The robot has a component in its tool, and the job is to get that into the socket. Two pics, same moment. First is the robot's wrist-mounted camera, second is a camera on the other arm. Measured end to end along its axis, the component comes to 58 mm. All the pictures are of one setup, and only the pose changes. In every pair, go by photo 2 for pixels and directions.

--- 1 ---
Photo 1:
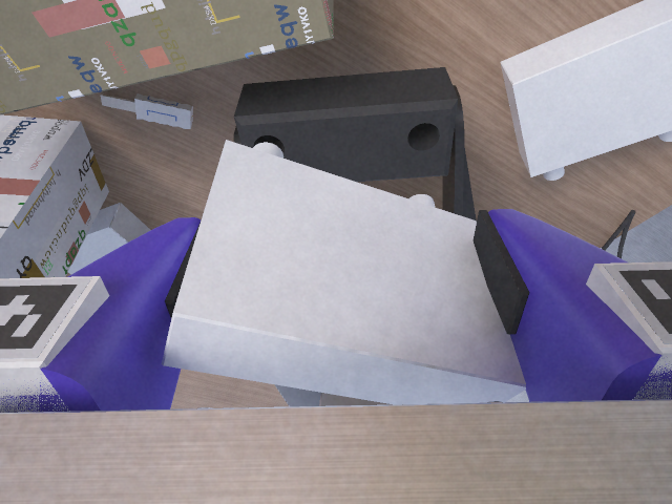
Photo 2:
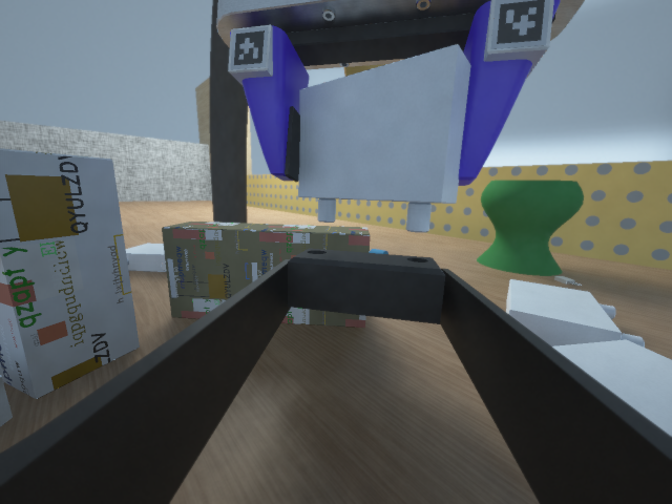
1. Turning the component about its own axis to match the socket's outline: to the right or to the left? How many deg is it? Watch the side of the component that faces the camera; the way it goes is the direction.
Right, 27 deg
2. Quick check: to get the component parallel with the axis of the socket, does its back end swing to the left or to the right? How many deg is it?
0 deg
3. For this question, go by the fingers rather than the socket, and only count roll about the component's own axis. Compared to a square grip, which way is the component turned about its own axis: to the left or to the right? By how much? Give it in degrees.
Left, 24 deg
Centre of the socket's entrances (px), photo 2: [365, 255]
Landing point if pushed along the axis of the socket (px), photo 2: [364, 257]
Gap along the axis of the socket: 13.7 mm

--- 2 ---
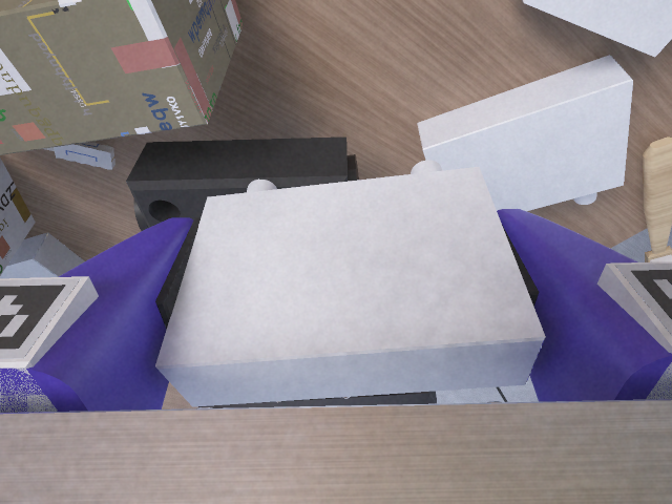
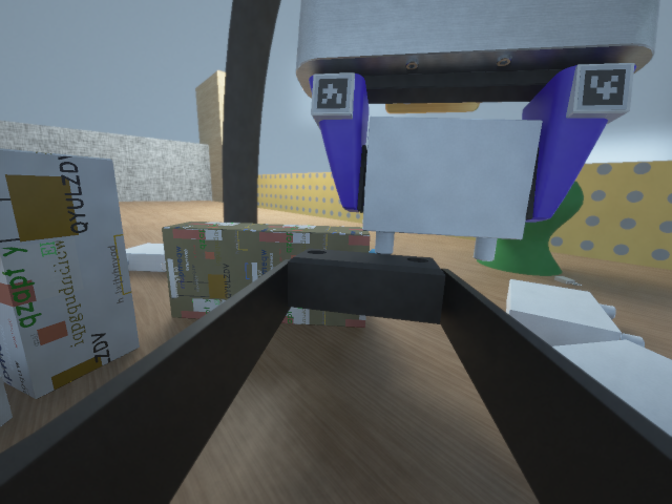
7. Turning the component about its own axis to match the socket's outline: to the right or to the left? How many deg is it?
Left, 6 deg
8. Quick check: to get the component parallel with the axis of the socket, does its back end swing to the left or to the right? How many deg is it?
0 deg
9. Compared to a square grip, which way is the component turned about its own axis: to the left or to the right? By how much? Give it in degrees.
Right, 6 deg
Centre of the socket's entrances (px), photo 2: [365, 255]
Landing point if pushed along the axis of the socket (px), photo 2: [432, 256]
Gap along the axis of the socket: 0.3 mm

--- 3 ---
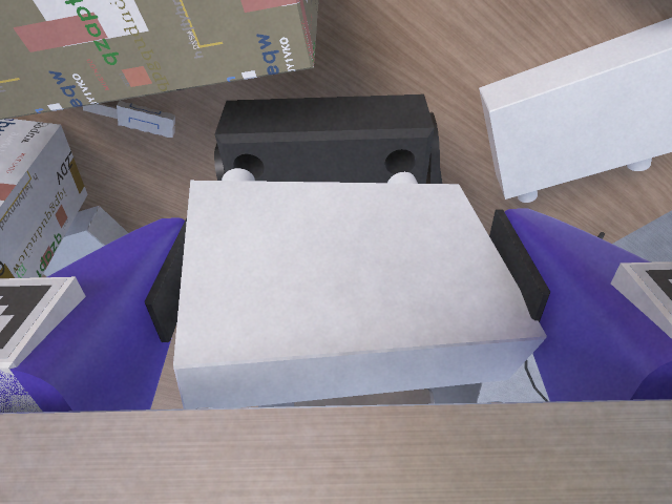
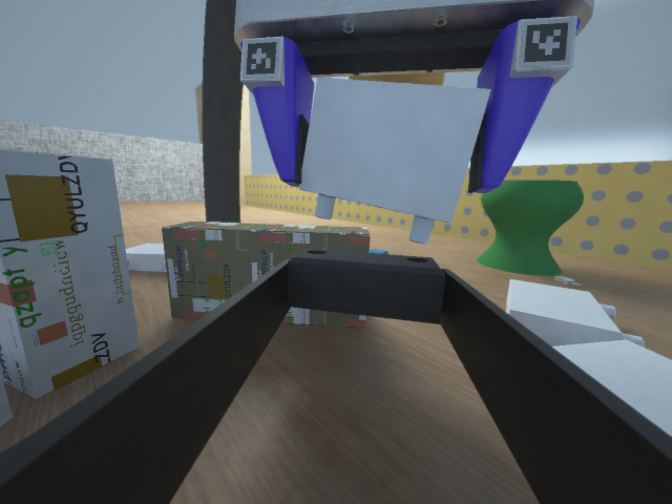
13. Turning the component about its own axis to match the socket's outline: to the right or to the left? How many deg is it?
Right, 10 deg
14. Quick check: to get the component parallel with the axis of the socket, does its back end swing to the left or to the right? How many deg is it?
Left, 9 deg
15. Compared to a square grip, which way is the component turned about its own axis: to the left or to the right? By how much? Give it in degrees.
Left, 11 deg
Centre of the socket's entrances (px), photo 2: [365, 255]
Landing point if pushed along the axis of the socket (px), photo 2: [366, 254]
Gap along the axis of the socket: 11.7 mm

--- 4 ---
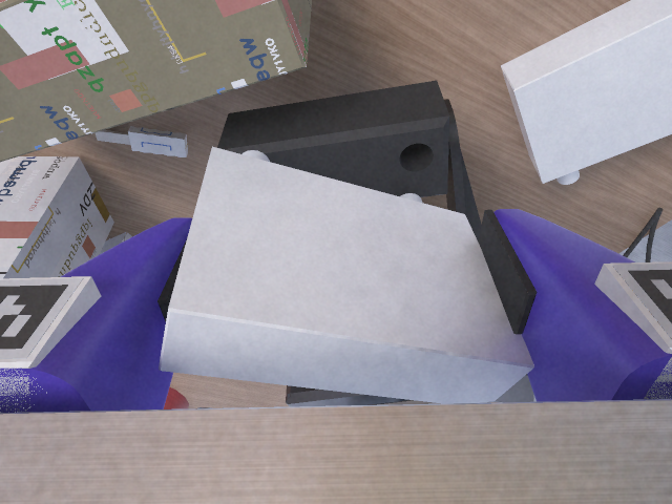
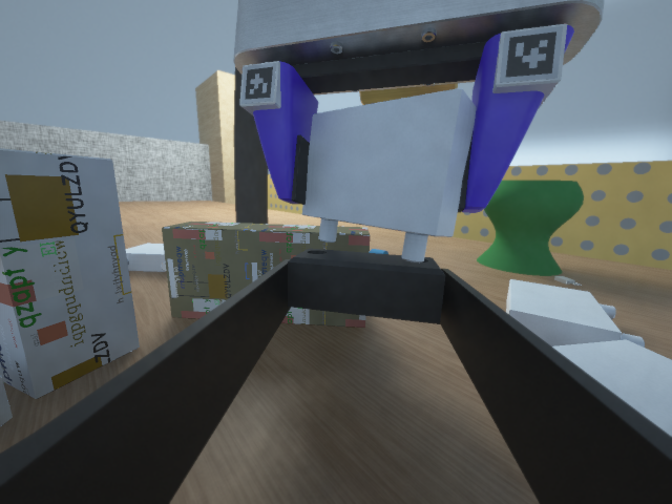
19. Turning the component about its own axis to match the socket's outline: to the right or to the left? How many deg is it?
Right, 30 deg
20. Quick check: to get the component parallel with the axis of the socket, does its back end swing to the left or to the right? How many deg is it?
Left, 5 deg
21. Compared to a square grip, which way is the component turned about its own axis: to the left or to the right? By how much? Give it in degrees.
Left, 22 deg
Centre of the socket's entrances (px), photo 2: [365, 255]
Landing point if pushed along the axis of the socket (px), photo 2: [364, 257]
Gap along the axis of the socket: 3.3 mm

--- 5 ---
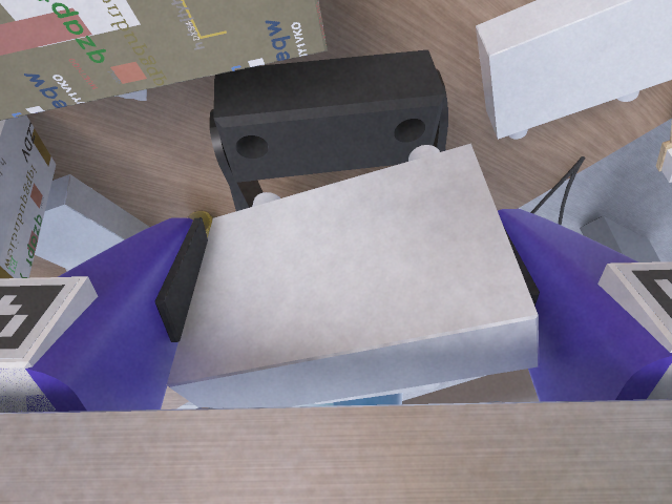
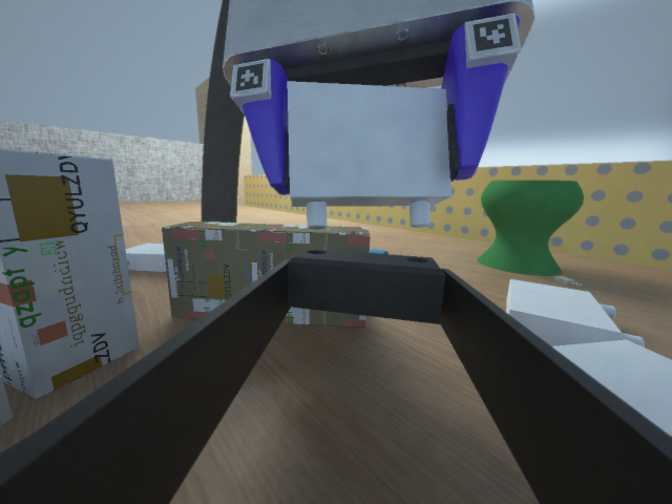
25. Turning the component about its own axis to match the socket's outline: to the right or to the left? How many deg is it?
Left, 18 deg
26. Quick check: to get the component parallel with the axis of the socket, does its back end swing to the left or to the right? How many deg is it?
Right, 6 deg
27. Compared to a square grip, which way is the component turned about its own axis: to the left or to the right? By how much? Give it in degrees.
Right, 18 deg
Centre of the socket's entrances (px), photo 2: [365, 255]
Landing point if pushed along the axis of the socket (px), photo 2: [368, 257]
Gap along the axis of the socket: 13.2 mm

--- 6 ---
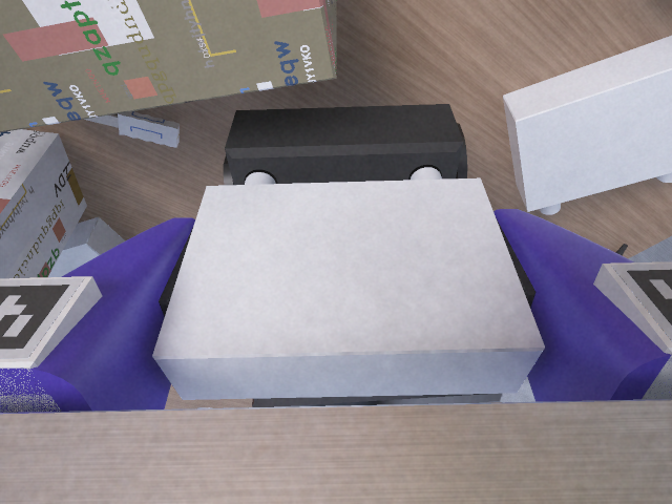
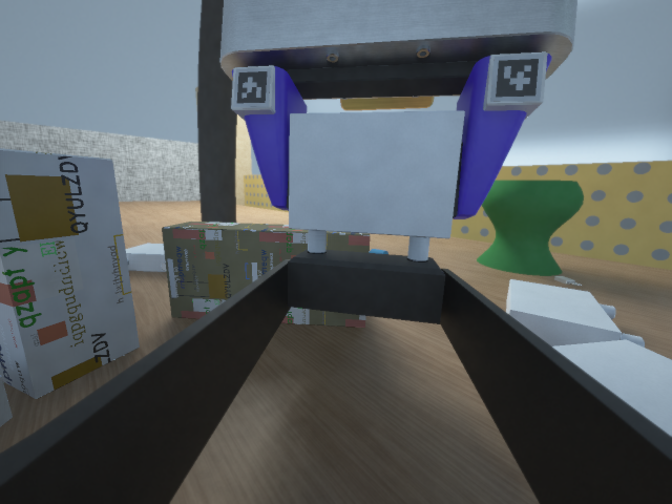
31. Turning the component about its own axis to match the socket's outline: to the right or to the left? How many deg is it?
0 deg
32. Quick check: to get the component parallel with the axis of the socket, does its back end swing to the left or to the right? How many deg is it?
0 deg
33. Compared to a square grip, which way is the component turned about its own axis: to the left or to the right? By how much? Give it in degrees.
0 deg
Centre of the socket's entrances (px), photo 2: [365, 255]
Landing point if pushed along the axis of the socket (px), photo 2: [365, 255]
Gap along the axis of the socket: 0.2 mm
